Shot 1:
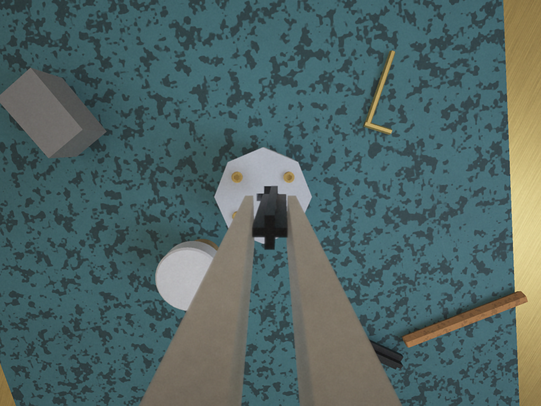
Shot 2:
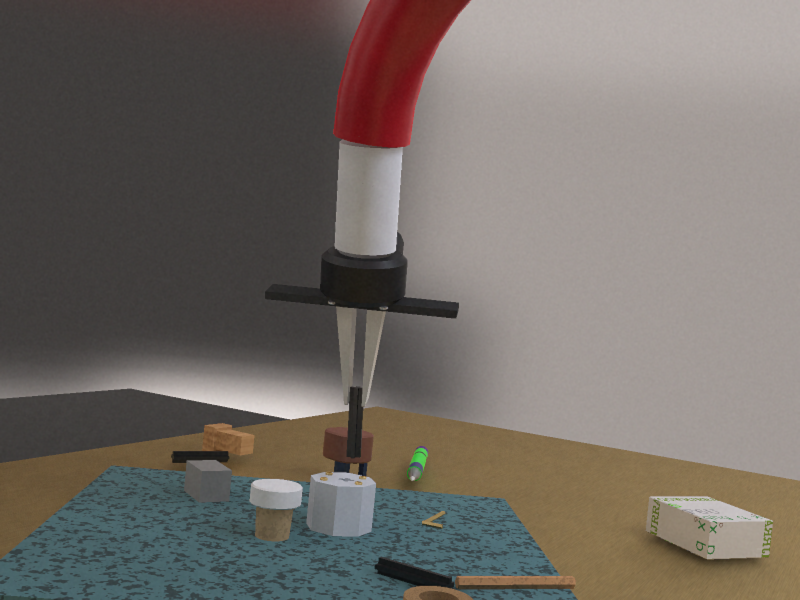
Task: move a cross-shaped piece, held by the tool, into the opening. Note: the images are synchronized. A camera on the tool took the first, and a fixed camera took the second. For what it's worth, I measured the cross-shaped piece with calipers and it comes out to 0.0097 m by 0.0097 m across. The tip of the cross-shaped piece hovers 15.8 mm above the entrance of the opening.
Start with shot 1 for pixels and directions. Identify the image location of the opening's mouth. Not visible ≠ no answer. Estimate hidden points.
(267, 197)
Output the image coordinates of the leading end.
(274, 197)
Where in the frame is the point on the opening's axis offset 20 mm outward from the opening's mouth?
(267, 205)
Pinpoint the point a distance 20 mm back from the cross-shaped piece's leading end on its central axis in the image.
(273, 208)
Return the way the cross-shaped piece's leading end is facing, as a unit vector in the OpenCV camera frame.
[0.04, -0.21, 0.98]
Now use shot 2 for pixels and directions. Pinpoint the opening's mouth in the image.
(346, 479)
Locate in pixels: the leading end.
(353, 456)
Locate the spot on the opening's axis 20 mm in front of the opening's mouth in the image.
(349, 451)
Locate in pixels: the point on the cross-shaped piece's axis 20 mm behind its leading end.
(355, 428)
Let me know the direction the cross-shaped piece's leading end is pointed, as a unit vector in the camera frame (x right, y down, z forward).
[-0.05, 1.00, 0.06]
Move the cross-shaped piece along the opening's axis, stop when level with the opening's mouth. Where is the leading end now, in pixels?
(351, 479)
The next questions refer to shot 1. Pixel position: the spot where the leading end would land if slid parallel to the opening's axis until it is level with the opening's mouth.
(274, 191)
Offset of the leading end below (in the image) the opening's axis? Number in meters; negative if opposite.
-0.0026
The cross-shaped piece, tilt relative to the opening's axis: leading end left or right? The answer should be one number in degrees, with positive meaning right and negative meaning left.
2
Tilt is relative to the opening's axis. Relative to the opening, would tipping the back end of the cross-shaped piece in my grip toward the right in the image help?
Yes
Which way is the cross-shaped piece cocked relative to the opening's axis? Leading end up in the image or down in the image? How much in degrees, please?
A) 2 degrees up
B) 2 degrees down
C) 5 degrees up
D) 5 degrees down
A
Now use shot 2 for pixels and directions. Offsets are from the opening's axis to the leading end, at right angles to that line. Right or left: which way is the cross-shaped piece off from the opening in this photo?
It's off to the right.
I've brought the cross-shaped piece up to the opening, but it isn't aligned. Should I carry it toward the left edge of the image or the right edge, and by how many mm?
The left edge, 3.3 mm
